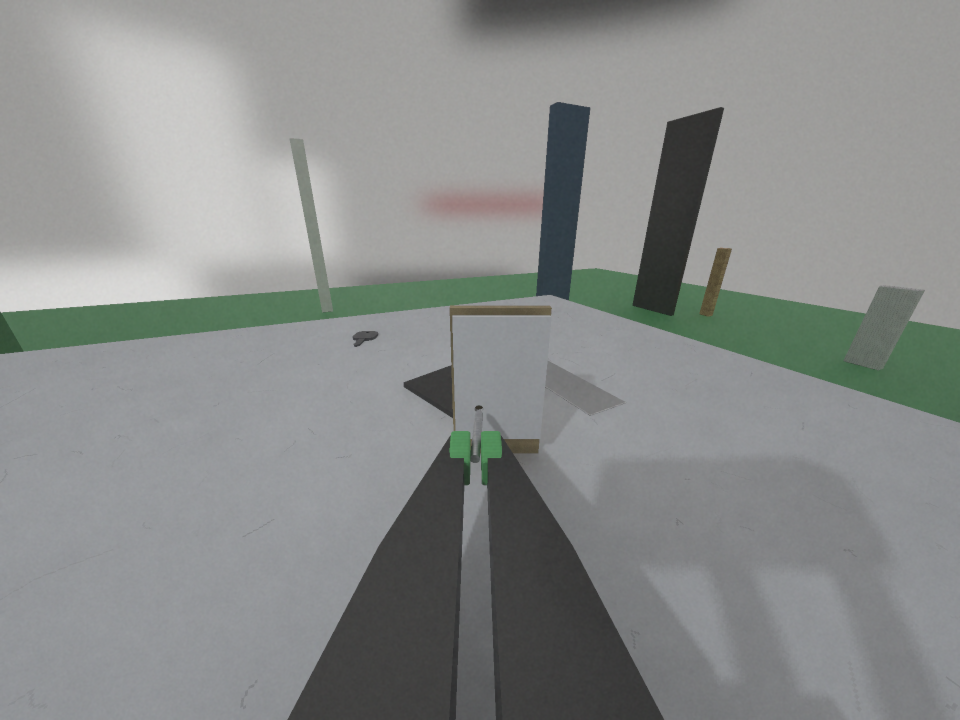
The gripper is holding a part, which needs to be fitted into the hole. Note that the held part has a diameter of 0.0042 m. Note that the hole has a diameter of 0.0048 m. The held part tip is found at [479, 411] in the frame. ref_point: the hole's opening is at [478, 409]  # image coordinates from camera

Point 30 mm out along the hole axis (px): [479, 444]
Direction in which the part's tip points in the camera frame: [0.06, -0.39, 0.92]
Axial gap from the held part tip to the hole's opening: 7.7 mm
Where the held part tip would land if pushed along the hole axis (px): [479, 403]
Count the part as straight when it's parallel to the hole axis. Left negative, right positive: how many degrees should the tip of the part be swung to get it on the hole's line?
-3°
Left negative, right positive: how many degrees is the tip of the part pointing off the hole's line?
3°
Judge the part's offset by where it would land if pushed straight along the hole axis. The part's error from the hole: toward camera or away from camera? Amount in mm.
Toward camera, 3.2 mm.
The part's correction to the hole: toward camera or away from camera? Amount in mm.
Away from camera, 3.2 mm.
